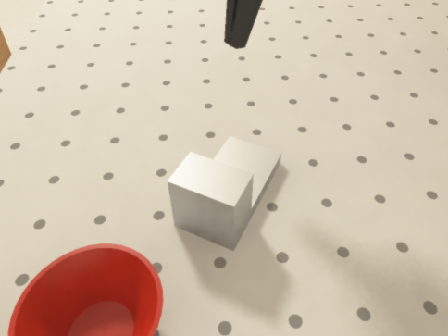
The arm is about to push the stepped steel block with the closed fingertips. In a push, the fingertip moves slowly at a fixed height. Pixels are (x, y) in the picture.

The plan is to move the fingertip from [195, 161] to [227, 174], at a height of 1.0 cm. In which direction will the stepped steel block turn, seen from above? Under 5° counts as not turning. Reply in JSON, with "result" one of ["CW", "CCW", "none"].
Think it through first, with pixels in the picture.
In the picture, it goes mostly right.
The center of mass is at [222, 191]. Projected to the push's height, it's at [222, 200].
The push's line passes above the center of mass.
Pushing right, above the center of mass, turns it clockwise.
Answer: {"result": "CW"}
